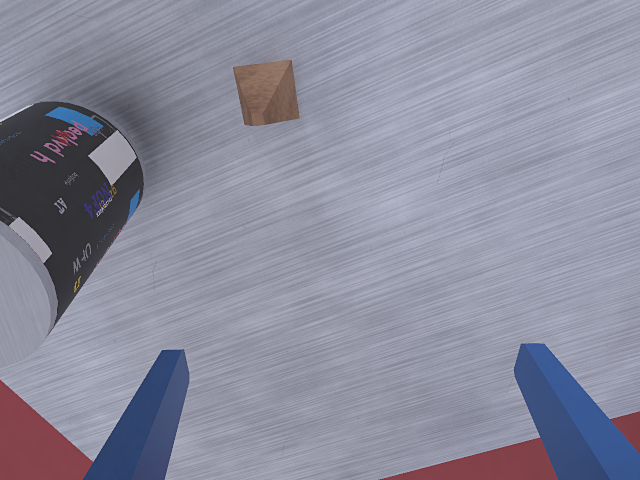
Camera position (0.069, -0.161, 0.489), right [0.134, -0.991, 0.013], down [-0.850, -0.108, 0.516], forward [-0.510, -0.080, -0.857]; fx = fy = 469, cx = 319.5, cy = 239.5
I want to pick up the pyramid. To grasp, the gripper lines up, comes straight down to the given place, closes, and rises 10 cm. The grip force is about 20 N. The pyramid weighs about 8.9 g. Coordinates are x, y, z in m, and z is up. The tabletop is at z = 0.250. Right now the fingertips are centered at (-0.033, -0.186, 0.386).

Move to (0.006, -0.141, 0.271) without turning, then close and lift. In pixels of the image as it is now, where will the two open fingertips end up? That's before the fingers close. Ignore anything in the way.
(144, 109) and (360, 106)

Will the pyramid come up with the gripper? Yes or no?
Yes

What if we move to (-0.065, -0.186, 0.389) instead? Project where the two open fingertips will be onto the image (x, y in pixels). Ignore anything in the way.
(185, 440) and (486, 434)

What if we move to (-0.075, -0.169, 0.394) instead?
(128, 466) and (430, 461)

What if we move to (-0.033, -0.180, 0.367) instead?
(181, 317) and (477, 312)

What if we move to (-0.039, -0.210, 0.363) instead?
(269, 331) and (550, 326)
